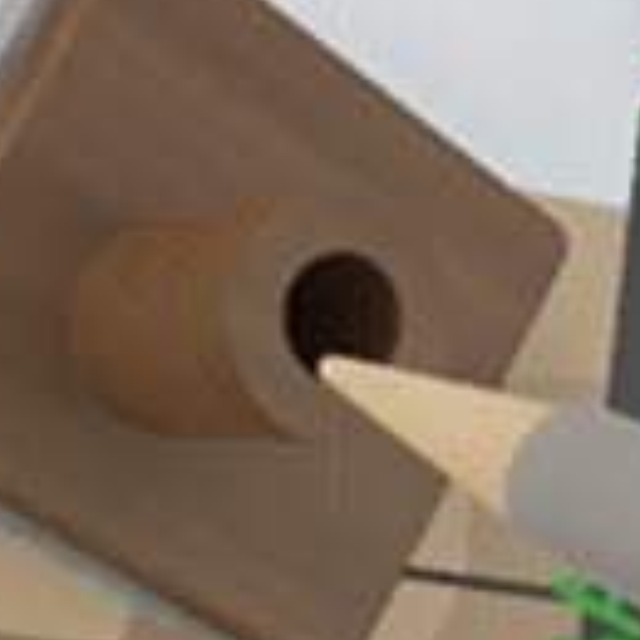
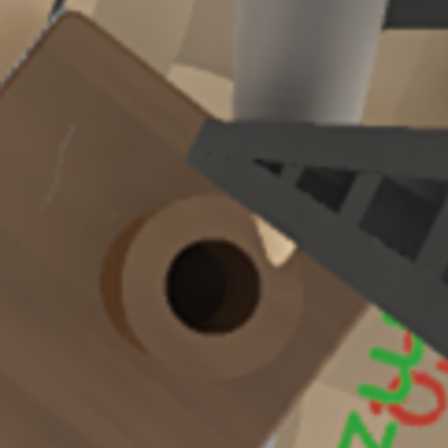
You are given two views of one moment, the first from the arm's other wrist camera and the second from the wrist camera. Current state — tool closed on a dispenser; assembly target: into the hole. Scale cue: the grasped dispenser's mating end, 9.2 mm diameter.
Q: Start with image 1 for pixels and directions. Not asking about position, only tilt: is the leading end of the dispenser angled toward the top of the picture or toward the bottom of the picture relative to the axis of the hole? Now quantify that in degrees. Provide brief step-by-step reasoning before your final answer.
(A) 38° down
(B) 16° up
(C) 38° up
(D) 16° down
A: Leading end at (329, 367)
30 mm back along its center line: (580, 486)
If it were straight, that would be at (532, 363)
The difference has a component of 126.7 px toward the bottom of the picture
At about 15.02 px/mm, that's 126.7 / 15.02 = 8.4 mm
Its tail end leans asin(8.4 / 30) = 16° that way, so its leading end points toward the top of the picture
Final answer: B
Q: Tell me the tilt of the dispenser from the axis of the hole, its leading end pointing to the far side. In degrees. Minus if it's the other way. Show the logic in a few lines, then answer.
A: Leading end at (329, 367)
30 mm back along its center line: (580, 486)
If it were straight, that would be at (532, 363)
The difference has a component of 57.2 px to the far side
At about 12.67 px/mm, that's 57.2 / 12.67 = 4.5 mm
Its tail end leans asin(4.5 / 30) = 9° that way, so its leading end points to the near side
Final answer: -9
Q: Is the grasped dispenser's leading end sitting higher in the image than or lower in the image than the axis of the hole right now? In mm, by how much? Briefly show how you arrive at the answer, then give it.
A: Leading end at (329, 367), hole at (343, 318)
Gap along the axis ≈ 8.5 mm
Pushed straight in, it lands at (284, 368)
Its miss has a component of 47.4 px toward the bottom of the picture
Scale that way ≈ 12.14 px/mm
Offset = 47.4 / 12.14 = 3.9 mm
Final answer: lower, 3.9 mm
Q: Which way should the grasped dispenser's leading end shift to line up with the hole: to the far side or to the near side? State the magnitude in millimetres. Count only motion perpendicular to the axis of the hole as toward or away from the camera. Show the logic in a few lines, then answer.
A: Leading end at (329, 367), hole at (343, 318)
Gap along the axis ≈ 8.5 mm
Pushed straight in, it lands at (284, 368)
Its miss has a component of 61.6 px to the near side
Scale that way ≈ 10.85 px/mm
Offset = 61.6 / 10.85 = 5.7 mm
Final answer: far side, 5.7 mm
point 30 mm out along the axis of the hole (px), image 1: (534, 305)
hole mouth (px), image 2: (213, 286)
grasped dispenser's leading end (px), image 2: (277, 256)
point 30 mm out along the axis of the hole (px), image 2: (256, 290)
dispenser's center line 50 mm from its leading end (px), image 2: (301, 67)
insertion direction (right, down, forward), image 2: [-0.01, 0.13, 0.99]
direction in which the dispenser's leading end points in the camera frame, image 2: [0.12, 0.41, 0.90]
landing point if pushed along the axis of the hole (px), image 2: (264, 256)
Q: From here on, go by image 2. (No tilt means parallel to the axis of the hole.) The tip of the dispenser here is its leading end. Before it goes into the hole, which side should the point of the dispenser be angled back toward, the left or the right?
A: It should be angled back toward the left.
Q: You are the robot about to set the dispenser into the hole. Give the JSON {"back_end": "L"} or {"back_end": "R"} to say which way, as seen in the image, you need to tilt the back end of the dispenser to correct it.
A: {"back_end": "R"}
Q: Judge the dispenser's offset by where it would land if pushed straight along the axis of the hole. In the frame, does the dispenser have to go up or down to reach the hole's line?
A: It has to go down in the frame.
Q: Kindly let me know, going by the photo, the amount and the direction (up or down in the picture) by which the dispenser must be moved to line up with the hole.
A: Down, 3.4 mm
